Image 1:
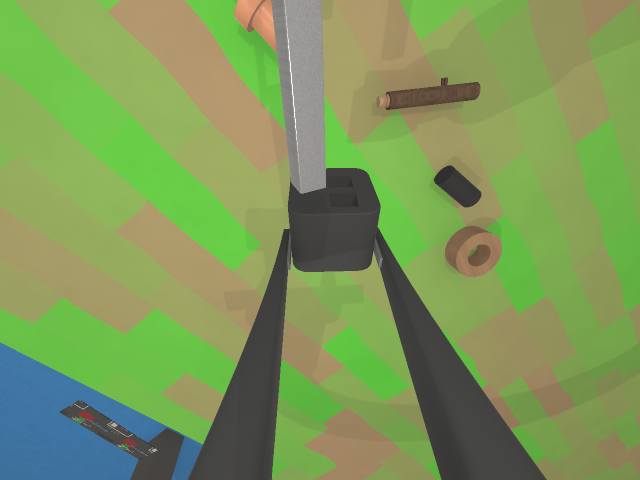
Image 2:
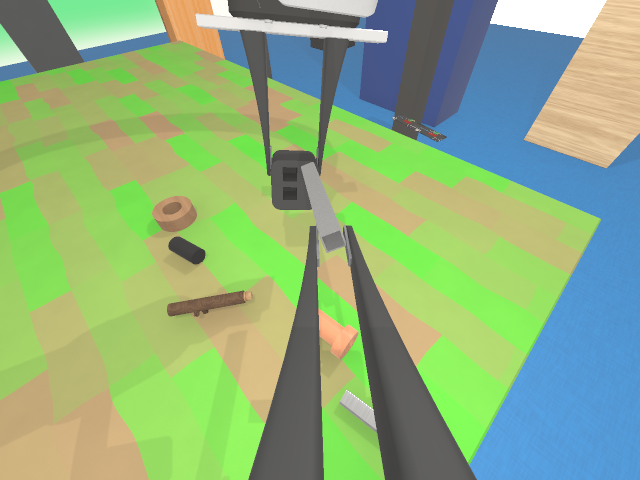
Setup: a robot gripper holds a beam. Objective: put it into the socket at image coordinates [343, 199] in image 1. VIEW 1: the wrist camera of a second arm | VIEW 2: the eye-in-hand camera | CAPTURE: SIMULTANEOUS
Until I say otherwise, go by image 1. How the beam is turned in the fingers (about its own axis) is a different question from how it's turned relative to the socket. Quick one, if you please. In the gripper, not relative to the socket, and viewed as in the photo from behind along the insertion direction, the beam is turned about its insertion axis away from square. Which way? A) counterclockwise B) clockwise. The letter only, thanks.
A
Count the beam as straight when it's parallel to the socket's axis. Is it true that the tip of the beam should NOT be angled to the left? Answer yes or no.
no
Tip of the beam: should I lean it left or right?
Left.
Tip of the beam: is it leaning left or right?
Right.
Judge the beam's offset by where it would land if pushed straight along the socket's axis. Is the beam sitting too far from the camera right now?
No
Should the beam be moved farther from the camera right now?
Yes
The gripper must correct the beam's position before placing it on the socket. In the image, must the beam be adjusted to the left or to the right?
To the right
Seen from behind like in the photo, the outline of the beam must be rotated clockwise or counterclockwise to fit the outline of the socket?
clockwise
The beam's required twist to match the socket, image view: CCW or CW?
CW
